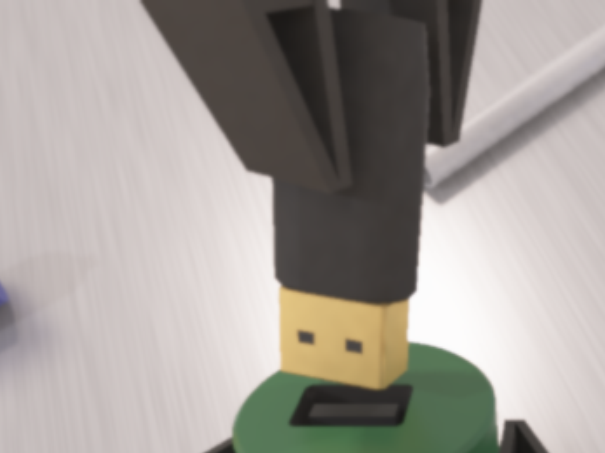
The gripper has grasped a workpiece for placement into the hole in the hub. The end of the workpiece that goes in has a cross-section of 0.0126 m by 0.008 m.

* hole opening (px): (352, 404)
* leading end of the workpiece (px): (345, 370)
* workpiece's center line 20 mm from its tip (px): (348, 195)
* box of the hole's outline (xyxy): [285, 384, 414, 426]
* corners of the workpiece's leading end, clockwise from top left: (277, 371), (311, 351), (408, 369), (382, 391)
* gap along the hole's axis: 4 mm
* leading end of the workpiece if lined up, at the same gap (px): (347, 378)
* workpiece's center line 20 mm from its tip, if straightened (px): (311, 204)
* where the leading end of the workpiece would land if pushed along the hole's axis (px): (350, 396)
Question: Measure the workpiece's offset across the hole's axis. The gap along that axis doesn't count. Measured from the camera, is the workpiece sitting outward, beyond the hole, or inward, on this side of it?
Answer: Outward
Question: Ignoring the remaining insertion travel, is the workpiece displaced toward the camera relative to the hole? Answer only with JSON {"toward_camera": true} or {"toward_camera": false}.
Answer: {"toward_camera": false}
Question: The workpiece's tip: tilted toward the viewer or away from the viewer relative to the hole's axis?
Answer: toward
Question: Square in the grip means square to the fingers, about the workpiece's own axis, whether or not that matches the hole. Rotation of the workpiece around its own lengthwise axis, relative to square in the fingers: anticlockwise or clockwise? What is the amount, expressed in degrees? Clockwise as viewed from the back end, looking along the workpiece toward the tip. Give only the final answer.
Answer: anticlockwise, 21.1 degrees
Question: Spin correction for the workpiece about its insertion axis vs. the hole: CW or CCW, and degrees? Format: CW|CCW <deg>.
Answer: CCW 11.1
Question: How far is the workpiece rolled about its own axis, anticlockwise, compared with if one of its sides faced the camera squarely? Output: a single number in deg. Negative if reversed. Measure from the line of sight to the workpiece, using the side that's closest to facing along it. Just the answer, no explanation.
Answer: -24.8
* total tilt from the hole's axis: 15.4 degrees
